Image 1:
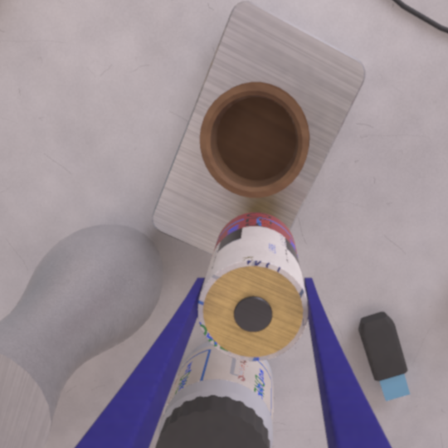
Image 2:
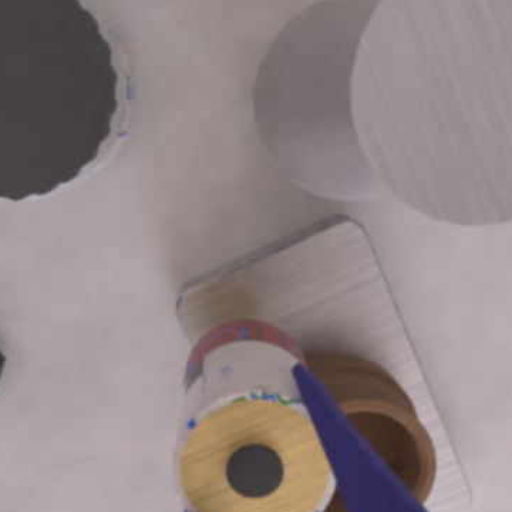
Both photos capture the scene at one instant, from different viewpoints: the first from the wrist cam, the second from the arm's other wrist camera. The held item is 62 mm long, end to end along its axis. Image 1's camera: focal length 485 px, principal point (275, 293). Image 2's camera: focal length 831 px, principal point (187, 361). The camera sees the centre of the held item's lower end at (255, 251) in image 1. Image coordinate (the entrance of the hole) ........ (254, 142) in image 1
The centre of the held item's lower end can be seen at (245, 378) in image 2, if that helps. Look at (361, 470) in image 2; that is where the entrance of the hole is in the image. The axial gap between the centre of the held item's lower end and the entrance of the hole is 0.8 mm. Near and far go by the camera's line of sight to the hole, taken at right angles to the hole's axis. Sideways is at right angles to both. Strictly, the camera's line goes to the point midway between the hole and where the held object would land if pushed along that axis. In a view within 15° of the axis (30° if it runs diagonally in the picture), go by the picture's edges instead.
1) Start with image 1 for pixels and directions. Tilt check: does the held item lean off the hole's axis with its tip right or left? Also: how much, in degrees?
Left, 1°
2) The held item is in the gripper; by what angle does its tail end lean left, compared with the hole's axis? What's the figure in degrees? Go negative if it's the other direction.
-1
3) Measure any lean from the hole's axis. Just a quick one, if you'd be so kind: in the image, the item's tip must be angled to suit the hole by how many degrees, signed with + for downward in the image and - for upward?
+2°
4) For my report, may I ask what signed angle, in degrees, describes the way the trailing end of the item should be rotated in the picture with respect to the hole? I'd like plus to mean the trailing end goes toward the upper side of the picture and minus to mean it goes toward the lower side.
+2°
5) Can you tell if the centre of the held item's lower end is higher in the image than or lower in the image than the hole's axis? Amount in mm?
Lower, 43 mm
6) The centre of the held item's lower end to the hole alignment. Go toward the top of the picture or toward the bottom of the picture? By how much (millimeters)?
Up, 43 mm
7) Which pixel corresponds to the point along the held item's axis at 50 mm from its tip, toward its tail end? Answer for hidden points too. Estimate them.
(253, 298)
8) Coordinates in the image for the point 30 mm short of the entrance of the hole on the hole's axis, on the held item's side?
(250, 148)
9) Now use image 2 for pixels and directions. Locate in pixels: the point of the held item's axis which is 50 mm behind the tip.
(252, 449)
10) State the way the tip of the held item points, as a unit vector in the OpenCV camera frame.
[0.04, -0.28, 0.96]
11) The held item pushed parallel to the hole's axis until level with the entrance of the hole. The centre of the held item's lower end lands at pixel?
(245, 377)
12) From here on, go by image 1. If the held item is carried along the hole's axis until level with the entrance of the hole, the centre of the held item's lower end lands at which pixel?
(255, 250)
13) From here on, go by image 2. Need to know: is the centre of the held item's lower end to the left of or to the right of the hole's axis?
Left
